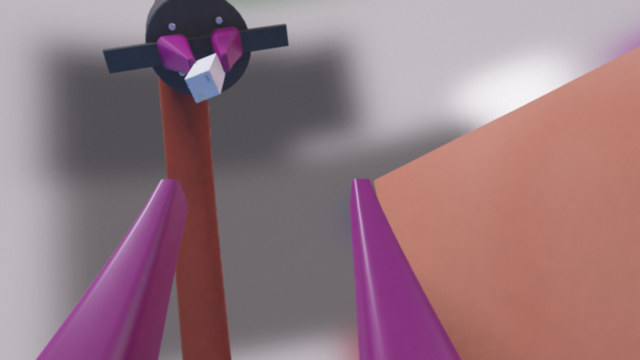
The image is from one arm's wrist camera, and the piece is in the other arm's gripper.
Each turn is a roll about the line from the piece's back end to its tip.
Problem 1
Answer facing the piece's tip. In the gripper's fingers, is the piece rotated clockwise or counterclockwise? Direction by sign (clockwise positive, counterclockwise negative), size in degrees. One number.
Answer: -14

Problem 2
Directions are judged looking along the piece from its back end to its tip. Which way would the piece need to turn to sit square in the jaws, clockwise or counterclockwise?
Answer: Counterclockwise

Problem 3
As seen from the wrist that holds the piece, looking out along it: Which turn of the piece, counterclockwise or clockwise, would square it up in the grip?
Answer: Counterclockwise

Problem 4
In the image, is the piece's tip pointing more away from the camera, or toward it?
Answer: Toward
